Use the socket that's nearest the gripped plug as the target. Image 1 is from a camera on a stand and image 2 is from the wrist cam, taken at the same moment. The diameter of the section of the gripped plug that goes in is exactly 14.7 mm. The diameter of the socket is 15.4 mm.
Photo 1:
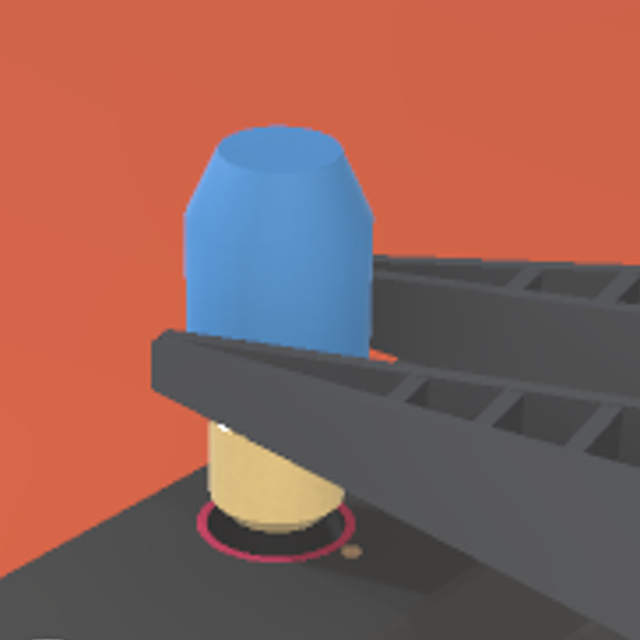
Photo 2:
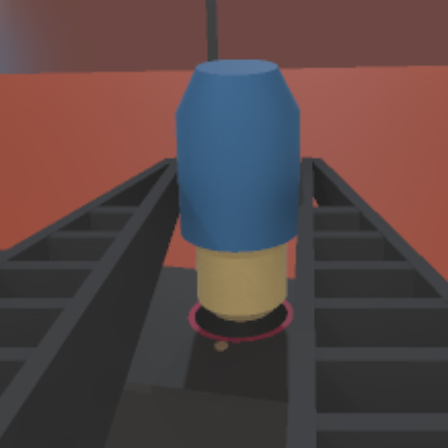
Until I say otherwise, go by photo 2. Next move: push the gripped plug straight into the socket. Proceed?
Yes. It's lined up and straight, so push it straight in.

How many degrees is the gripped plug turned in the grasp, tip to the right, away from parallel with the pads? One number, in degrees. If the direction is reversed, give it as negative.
0
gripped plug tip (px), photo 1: (276, 509)
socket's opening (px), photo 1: (276, 522)
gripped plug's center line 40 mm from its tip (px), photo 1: (279, 152)
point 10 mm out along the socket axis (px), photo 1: (276, 439)
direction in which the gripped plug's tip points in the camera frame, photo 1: [-0.01, 0.79, 0.61]
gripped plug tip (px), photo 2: (242, 305)
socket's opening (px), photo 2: (241, 314)
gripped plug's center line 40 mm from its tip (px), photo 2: (237, 69)
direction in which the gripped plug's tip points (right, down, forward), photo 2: [0.00, 0.97, 0.26]
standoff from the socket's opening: 2 mm
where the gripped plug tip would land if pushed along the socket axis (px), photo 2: (243, 314)
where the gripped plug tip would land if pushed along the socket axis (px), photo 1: (276, 521)

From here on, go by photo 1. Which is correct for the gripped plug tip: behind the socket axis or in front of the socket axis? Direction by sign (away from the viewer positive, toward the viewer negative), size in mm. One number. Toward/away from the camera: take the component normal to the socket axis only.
0
